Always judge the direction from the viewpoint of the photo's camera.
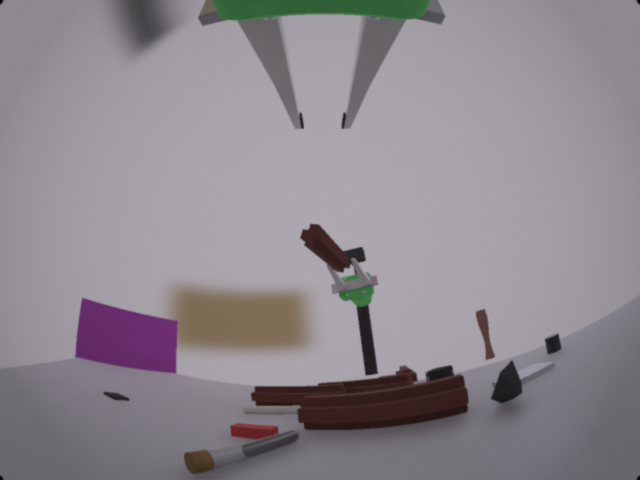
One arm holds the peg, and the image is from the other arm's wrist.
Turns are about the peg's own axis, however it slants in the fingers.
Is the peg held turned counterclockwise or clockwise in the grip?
clockwise

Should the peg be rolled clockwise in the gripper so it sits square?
no
